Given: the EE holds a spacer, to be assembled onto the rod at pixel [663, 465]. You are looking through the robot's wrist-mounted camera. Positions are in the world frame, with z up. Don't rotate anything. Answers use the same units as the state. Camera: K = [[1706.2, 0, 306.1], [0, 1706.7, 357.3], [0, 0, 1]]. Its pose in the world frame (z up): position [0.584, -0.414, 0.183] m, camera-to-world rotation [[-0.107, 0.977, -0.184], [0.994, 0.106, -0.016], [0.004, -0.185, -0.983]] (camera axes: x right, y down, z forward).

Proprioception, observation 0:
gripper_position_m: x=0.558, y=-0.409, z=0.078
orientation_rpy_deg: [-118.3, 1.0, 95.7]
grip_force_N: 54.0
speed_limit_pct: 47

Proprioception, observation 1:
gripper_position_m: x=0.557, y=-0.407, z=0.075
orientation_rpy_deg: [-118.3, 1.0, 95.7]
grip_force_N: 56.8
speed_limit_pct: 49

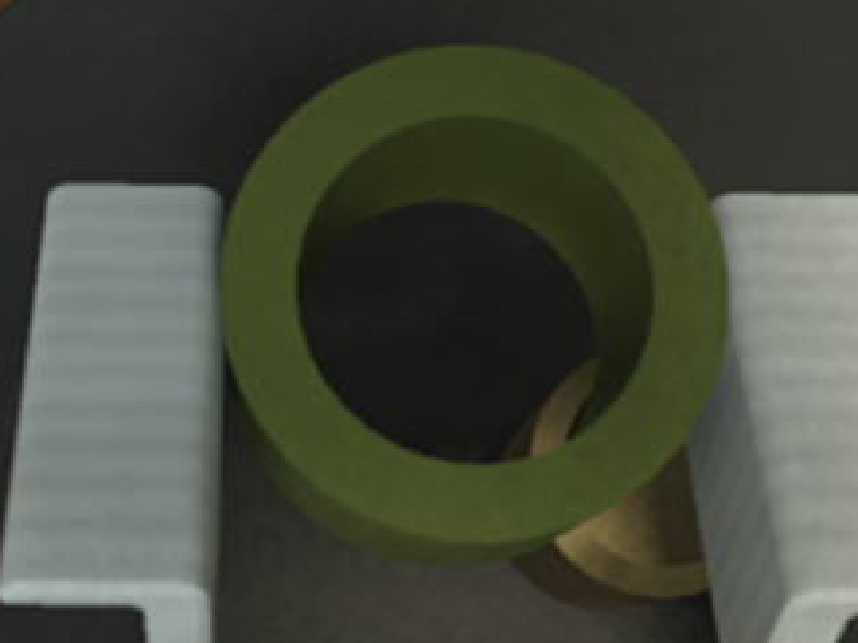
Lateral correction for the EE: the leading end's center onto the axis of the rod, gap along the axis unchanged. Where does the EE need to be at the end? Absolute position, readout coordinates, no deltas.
x=0.563, y=-0.390, z=0.075

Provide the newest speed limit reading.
49%

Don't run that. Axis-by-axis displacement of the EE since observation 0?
x=-0.001, y=0.002, z=-0.003

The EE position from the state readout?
x=0.557, y=-0.407, z=0.075
